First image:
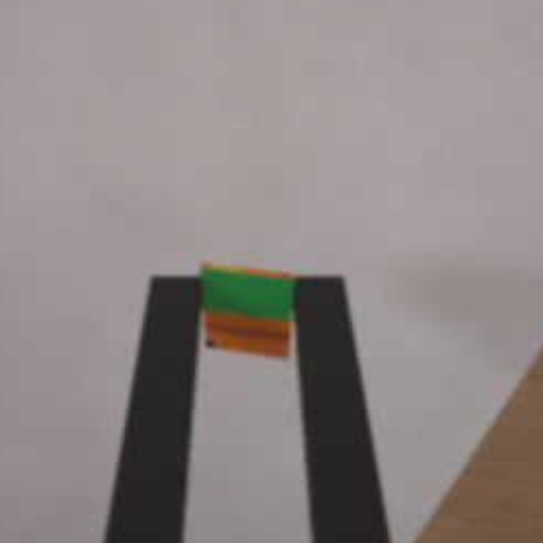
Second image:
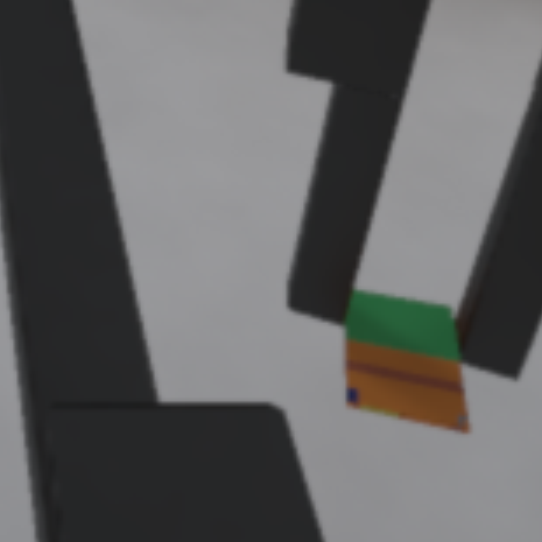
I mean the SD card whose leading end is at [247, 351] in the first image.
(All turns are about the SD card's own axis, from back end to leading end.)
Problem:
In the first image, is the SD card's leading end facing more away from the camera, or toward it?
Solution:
away
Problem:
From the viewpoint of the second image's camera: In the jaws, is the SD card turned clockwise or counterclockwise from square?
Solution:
counterclockwise
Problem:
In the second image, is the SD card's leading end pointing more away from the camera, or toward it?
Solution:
toward
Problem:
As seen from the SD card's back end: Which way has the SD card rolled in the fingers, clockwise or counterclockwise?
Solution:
clockwise
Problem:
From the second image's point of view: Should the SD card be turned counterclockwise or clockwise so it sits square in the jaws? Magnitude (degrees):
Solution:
10 degrees clockwise
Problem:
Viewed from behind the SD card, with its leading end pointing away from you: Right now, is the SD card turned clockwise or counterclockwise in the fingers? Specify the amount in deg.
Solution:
10 degrees clockwise
